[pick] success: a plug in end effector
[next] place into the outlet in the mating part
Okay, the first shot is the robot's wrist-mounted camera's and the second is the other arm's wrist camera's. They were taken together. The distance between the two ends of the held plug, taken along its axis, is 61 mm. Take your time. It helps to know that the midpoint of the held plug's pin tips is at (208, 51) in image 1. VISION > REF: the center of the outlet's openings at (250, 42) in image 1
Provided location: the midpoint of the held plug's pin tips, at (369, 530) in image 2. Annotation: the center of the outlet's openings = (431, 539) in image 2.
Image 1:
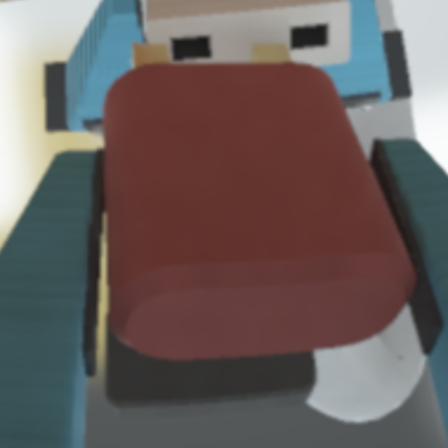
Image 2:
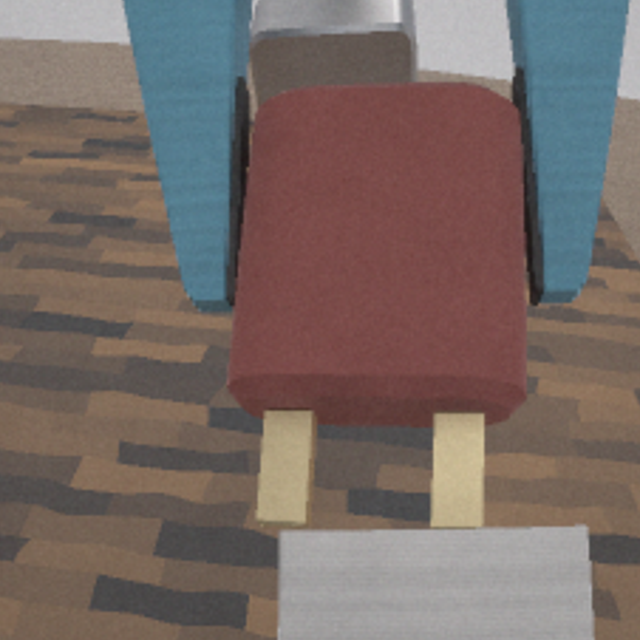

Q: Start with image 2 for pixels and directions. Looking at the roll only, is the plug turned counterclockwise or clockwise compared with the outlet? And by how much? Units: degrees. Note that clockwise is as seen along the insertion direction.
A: 8.7 degrees clockwise

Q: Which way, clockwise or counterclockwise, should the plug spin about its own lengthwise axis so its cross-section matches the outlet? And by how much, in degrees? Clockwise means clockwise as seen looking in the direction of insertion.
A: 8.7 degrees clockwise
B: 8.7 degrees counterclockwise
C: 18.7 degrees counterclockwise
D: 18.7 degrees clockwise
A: B

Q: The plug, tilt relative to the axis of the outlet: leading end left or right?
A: Left

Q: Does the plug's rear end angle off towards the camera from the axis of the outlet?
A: Yes

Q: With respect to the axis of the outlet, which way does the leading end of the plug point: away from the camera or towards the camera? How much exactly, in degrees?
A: 3.0 degrees away

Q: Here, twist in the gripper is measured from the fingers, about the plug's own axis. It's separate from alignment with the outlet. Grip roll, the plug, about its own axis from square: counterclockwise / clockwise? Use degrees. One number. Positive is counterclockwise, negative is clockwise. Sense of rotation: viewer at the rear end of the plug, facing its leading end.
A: -3.9

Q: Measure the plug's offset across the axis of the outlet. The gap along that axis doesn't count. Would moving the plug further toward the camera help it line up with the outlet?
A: No

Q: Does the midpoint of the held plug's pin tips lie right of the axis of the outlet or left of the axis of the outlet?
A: Left

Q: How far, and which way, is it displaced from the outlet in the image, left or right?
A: 7.8 mm left
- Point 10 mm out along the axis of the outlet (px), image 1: (257, 71)
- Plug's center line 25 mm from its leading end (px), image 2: (378, 342)
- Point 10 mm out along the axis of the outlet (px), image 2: (428, 462)
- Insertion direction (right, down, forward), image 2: [0.00, 0.93, -0.38]
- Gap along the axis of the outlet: 1.1 mm
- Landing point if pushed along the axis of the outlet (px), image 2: (369, 539)
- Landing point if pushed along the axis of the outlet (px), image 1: (208, 48)

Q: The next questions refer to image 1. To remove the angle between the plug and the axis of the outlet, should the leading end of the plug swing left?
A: No

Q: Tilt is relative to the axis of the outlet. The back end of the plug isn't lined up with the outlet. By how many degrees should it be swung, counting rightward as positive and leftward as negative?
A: -3.1°
